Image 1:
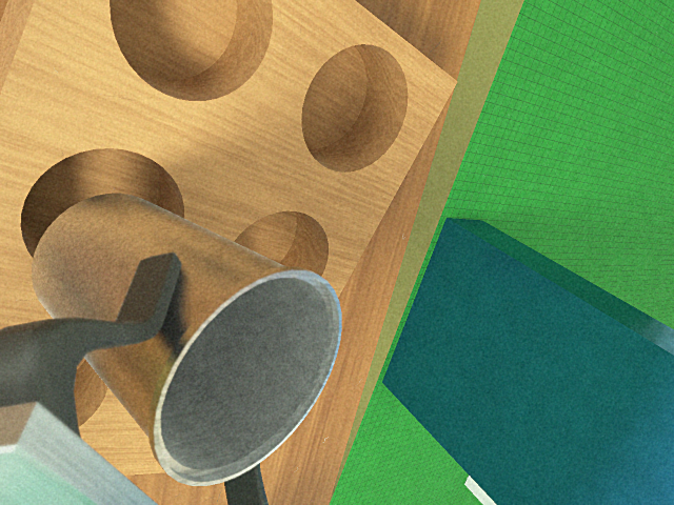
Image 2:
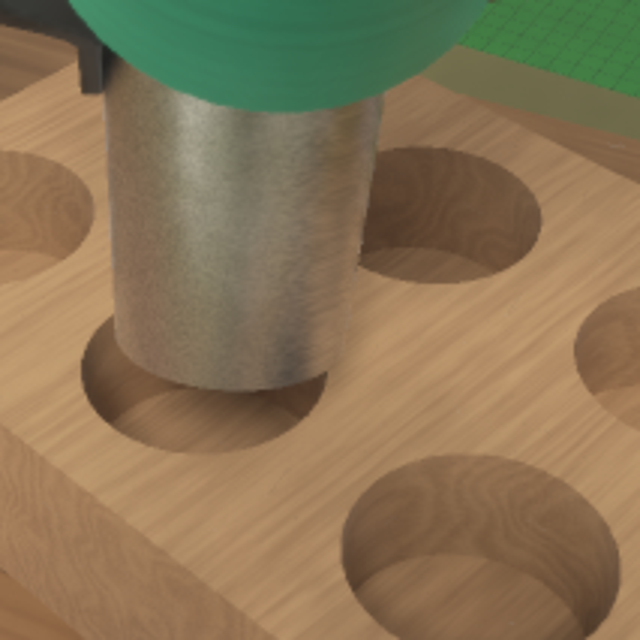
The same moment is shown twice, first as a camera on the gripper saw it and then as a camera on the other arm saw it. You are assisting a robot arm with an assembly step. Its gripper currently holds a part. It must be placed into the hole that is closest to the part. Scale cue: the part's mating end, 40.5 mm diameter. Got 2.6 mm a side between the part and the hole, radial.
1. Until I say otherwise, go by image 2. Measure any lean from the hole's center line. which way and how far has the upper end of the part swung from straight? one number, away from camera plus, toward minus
+15°

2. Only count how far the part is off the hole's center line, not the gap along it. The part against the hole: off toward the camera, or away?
toward the camera

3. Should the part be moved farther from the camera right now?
Yes

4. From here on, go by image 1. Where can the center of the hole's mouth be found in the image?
x=109, y=221

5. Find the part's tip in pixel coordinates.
x=108, y=260

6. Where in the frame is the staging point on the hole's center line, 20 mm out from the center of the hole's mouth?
x=125, y=252

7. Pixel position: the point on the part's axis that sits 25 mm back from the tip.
x=155, y=297

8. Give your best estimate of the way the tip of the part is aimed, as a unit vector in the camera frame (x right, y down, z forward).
[-0.74, -0.36, 0.57]

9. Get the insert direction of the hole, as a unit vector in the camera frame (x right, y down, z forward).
[-0.54, -0.46, 0.71]

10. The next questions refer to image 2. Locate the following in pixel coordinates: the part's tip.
x=230, y=335

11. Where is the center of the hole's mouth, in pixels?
x=204, y=365

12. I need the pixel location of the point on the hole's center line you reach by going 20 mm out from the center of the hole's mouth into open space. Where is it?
x=202, y=280

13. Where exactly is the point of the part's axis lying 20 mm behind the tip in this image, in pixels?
x=236, y=228

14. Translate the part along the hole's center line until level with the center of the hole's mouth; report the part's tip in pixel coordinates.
x=230, y=385

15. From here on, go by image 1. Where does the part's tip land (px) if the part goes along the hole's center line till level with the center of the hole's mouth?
x=99, y=242

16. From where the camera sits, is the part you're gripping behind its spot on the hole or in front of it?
Behind

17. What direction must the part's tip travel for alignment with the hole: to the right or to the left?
right

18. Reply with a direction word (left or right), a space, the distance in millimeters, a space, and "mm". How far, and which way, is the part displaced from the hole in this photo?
left 5 mm
